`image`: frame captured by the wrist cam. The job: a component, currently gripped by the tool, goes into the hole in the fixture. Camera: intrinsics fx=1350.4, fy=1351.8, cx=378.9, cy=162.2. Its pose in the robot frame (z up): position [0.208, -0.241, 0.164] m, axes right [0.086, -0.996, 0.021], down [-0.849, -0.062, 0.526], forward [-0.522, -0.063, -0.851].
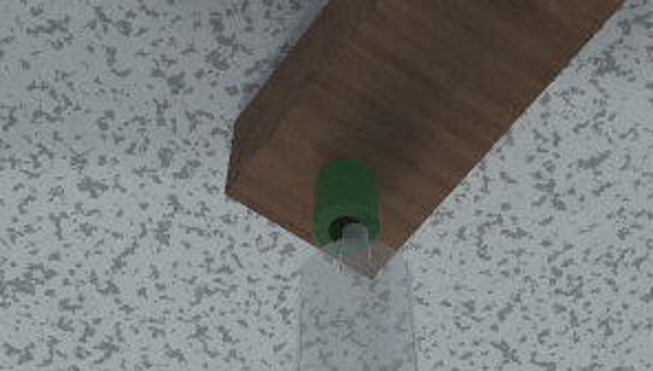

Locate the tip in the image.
(355, 232)

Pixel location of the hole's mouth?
(345, 230)

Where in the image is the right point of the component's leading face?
(367, 232)

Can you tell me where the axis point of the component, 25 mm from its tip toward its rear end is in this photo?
(356, 355)

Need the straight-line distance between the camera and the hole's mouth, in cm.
17.9 cm

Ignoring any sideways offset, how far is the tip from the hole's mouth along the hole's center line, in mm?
1 mm

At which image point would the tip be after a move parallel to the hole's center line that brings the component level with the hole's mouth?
(355, 230)

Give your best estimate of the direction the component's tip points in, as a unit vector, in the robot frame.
[0.00, 0.00, -1.00]

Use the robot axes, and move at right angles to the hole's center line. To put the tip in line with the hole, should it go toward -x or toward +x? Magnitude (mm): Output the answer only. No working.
0 mm

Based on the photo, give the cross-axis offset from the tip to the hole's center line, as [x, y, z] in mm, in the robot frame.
[-0.2, 1.2, 0.0]

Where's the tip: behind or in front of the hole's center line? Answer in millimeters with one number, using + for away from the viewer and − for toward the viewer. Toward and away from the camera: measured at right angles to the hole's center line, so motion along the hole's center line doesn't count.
0

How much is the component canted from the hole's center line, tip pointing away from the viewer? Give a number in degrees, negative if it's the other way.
0
